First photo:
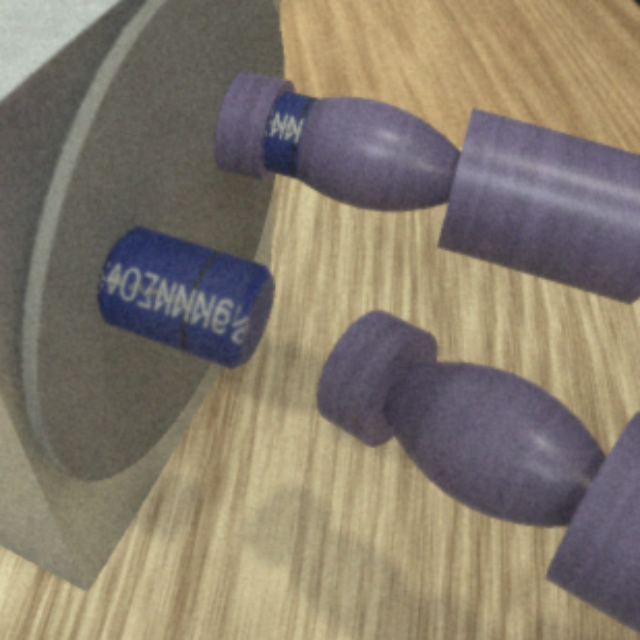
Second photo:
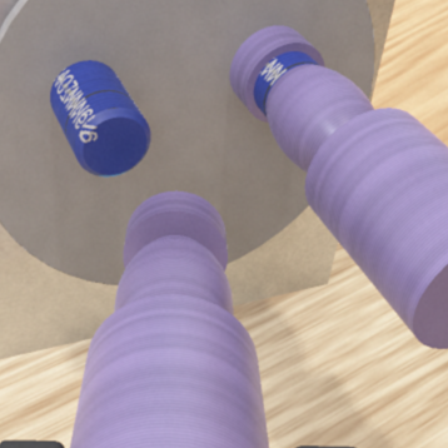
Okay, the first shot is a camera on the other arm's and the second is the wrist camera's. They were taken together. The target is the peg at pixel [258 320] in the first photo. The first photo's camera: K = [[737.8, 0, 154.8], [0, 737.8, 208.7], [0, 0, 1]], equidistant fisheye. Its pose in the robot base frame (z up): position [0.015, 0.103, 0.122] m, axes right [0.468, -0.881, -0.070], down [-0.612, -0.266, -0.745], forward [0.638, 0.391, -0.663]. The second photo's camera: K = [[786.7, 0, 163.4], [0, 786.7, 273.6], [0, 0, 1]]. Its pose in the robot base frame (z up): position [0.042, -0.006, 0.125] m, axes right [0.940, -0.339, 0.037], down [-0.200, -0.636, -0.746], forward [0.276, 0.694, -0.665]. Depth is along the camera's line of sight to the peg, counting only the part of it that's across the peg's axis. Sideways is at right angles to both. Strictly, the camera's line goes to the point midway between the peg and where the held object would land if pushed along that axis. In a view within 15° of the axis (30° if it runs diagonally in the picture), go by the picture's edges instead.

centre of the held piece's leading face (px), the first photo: (356, 365)
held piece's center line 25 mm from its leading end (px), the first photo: (479, 433)
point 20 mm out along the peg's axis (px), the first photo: (383, 362)
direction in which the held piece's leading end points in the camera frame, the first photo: [-0.62, -0.31, 0.72]
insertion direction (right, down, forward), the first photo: [-0.88, -0.27, 0.39]
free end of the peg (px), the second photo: (115, 146)
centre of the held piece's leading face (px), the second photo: (175, 236)
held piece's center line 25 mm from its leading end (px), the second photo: (174, 298)
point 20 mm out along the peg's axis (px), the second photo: (146, 201)
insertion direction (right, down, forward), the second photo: [-0.34, -0.64, 0.69]
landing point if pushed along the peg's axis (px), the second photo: (152, 195)
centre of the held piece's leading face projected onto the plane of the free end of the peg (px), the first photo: (274, 338)

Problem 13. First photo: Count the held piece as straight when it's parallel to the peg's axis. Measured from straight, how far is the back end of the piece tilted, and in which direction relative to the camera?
23.0°, toward the camera

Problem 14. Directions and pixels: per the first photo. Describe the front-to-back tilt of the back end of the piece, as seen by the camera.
Leaning toward the camera

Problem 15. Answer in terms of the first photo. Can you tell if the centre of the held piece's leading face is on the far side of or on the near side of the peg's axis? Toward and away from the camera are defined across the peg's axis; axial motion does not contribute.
far side

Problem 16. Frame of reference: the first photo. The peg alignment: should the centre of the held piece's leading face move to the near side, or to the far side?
near side

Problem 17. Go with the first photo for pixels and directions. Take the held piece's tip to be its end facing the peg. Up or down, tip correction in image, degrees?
Down 9.4°

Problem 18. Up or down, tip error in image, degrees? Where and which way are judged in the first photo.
Up 9.4°
